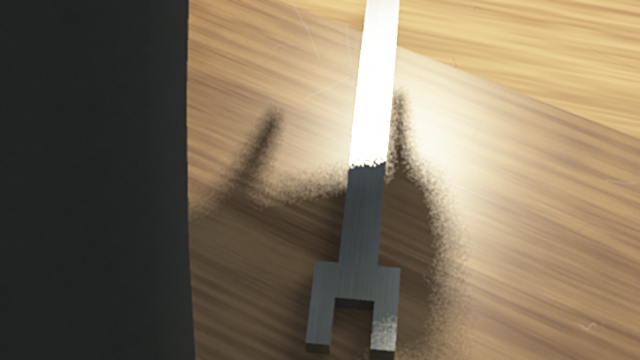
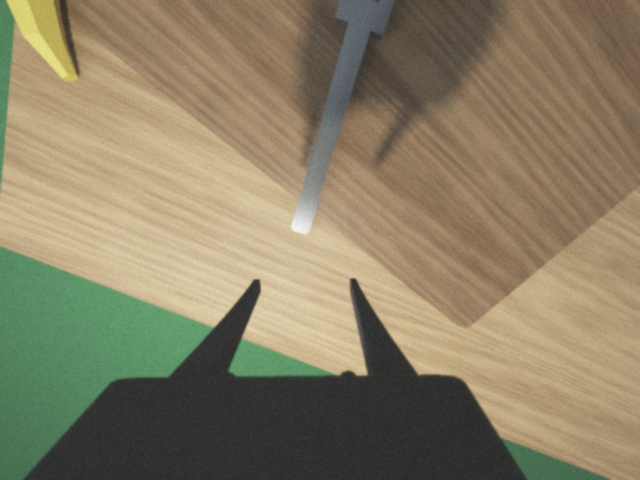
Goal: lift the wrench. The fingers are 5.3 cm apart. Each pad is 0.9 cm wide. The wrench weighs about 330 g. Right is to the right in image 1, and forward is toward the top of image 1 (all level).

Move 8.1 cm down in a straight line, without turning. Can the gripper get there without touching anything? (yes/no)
yes
